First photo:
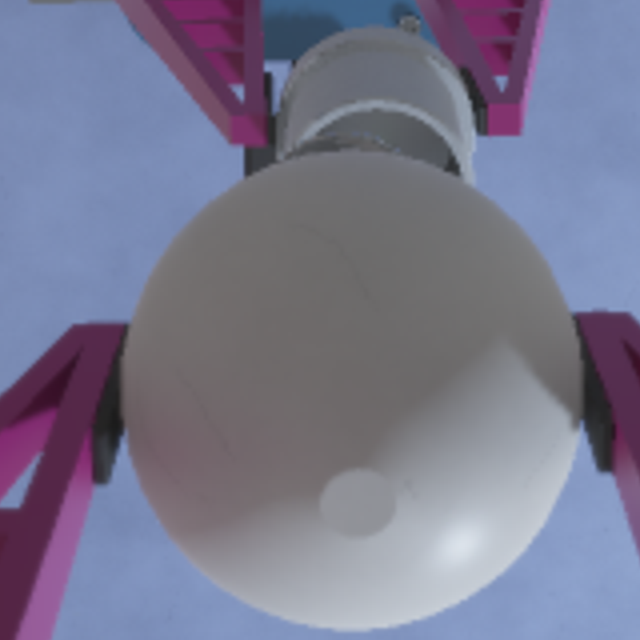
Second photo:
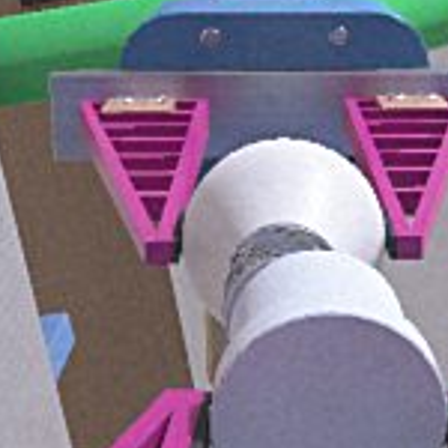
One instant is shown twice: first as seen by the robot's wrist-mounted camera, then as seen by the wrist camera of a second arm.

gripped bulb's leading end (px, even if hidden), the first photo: (343, 208)
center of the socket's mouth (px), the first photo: (377, 190)
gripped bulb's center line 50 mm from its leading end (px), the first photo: (356, 468)
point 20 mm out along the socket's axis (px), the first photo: (380, 268)
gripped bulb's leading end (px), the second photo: (285, 317)
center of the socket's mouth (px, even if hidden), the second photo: (316, 331)
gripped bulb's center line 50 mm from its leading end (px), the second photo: (283, 221)
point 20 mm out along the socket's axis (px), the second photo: (308, 275)
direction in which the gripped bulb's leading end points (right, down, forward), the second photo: [0.04, 0.19, -0.98]
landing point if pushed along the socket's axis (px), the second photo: (287, 350)
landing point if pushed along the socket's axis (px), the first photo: (343, 170)
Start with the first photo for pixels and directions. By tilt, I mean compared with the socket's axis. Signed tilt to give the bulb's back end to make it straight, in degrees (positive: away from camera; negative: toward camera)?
+2.2°
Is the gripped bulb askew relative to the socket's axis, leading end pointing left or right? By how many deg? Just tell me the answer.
left, 1.4°
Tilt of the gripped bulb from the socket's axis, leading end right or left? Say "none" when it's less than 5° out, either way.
none
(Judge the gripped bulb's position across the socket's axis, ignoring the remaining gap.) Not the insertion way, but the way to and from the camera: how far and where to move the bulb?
2.4 mm farther from the camera
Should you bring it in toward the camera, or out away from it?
Out away from it
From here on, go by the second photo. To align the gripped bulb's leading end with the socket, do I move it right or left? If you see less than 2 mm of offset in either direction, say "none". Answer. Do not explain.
right
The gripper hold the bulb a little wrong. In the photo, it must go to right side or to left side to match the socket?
Right side
